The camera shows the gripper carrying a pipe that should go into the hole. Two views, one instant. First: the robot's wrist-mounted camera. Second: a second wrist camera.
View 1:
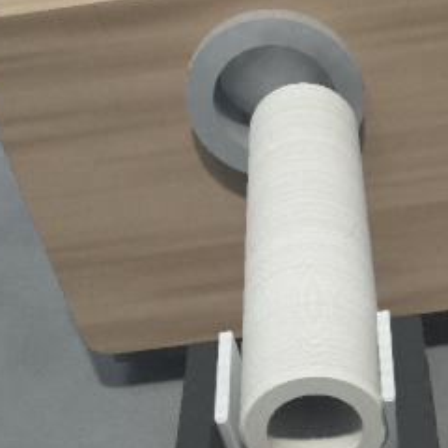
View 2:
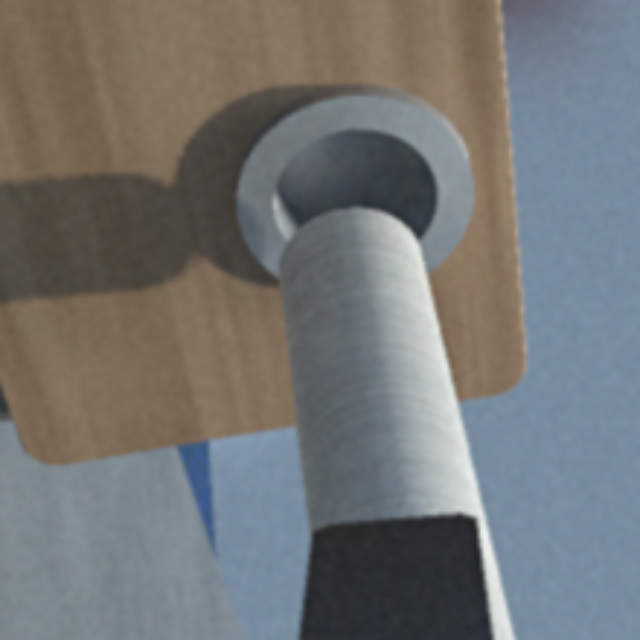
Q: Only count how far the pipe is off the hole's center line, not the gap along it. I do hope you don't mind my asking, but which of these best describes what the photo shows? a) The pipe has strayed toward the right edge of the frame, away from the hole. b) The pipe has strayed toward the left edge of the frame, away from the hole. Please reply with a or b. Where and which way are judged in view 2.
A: b
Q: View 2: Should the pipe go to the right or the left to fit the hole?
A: It should go to the right.
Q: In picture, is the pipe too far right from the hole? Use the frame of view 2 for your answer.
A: No
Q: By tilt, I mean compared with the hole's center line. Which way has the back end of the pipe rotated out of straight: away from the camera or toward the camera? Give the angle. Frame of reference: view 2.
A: Away from the camera, 2.0°
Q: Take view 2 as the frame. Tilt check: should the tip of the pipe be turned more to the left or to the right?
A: right
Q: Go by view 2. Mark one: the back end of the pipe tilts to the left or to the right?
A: right
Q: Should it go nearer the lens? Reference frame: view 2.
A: Yes
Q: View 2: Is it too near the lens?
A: No
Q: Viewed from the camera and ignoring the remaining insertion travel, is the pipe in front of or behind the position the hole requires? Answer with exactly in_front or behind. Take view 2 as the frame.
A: behind
